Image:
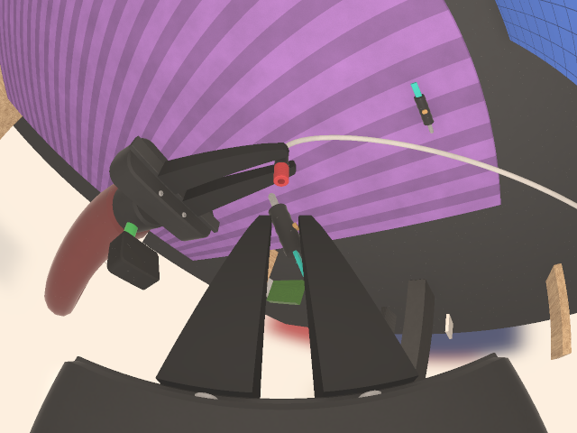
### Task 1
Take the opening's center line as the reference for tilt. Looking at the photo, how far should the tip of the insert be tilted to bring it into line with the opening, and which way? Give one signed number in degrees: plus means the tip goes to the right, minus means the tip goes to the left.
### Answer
20°

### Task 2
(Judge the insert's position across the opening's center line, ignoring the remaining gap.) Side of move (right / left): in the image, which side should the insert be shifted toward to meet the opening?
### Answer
Right

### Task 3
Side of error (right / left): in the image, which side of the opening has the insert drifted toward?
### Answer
Left

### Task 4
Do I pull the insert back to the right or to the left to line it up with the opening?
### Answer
right
